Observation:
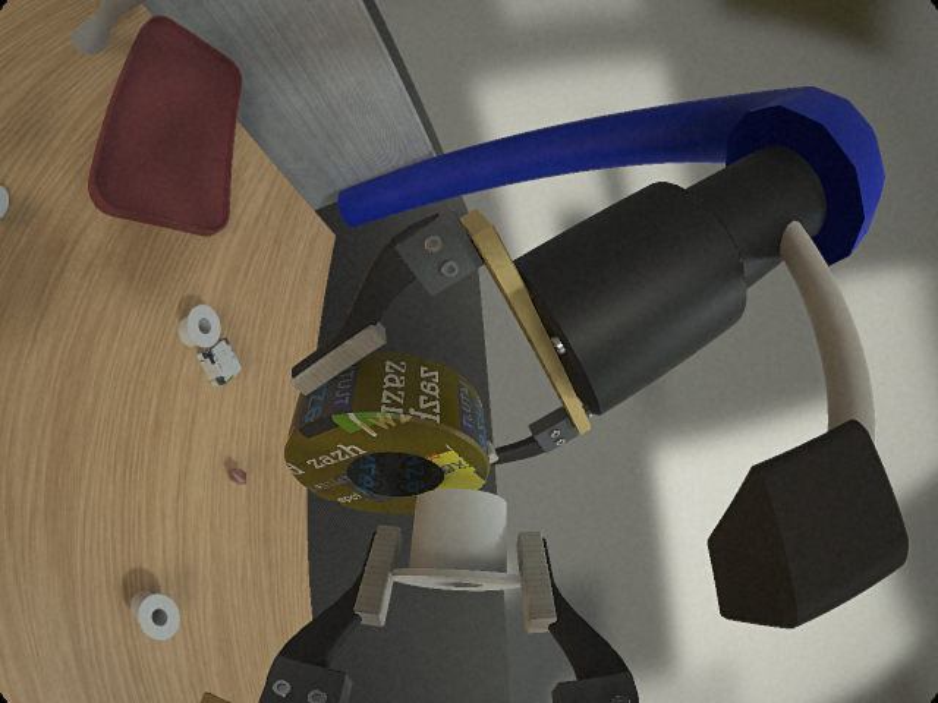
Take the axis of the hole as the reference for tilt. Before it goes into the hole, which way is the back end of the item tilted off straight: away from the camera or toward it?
The back end is tilted 4.6° away from the camera.
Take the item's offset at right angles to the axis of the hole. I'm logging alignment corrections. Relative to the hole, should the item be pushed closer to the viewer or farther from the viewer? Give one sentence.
It should be pushed farther from the viewer.
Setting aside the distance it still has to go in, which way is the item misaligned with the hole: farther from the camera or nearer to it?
Nearer
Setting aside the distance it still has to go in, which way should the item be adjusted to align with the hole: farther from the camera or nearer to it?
Farther
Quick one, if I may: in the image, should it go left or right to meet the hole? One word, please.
left
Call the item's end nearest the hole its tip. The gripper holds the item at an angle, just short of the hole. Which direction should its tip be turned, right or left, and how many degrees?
Left, 6.4 degrees
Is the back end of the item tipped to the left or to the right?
left
